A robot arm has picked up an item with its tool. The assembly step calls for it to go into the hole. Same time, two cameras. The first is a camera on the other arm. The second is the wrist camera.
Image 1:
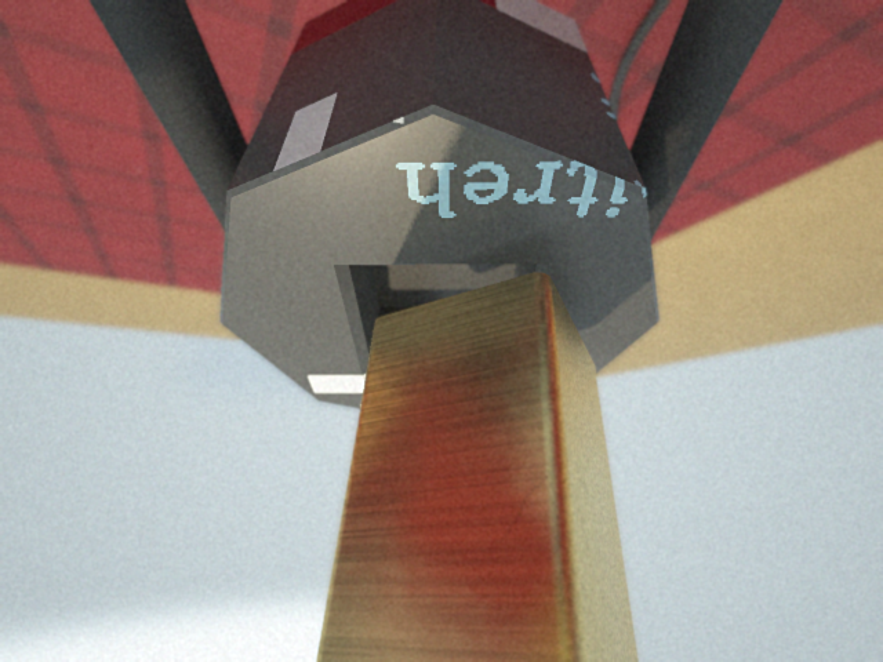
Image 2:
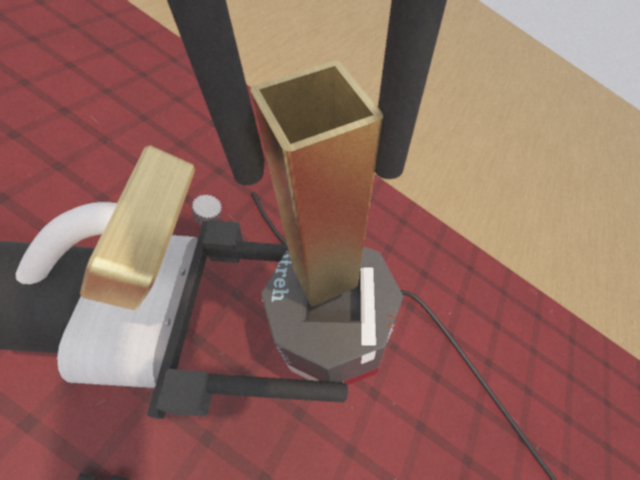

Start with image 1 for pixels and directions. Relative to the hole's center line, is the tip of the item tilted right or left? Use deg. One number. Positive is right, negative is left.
3
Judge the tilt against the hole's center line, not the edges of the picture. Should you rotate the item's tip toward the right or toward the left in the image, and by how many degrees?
Toward the left, 3°
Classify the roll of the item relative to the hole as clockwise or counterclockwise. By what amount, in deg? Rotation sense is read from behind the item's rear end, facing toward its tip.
counterclockwise, 27 degrees
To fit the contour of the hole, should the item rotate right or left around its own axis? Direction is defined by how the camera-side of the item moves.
right
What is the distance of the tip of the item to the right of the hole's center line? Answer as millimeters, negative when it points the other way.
8
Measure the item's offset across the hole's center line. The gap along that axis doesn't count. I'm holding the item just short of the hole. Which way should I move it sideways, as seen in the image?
Left.
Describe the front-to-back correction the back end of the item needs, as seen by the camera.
Leaning toward the camera
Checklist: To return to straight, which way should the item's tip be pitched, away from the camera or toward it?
The tip should be pitched 2° away from the camera.
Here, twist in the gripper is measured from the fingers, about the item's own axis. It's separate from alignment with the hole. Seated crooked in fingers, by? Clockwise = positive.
-23°
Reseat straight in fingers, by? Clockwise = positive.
+23°
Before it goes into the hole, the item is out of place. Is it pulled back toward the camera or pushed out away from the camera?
Pulled back
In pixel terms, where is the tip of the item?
(489, 347)
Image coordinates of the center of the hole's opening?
(443, 331)
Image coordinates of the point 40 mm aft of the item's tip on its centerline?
(489, 612)
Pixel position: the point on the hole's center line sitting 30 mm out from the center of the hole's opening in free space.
(442, 484)
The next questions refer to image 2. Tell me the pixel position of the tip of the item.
(324, 274)
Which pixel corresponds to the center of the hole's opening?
(334, 293)
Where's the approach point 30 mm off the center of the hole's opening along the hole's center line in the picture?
(331, 268)
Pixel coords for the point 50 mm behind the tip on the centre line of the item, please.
(321, 229)
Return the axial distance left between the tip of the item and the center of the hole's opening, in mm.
8 mm
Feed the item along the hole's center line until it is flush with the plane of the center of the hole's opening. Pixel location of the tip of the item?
(325, 280)
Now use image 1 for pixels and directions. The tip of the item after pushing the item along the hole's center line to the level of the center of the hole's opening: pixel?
(487, 312)
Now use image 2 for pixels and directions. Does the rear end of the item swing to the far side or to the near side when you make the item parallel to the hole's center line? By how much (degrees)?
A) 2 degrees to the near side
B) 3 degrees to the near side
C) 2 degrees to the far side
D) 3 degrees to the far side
D
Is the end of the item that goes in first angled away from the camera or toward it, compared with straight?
away
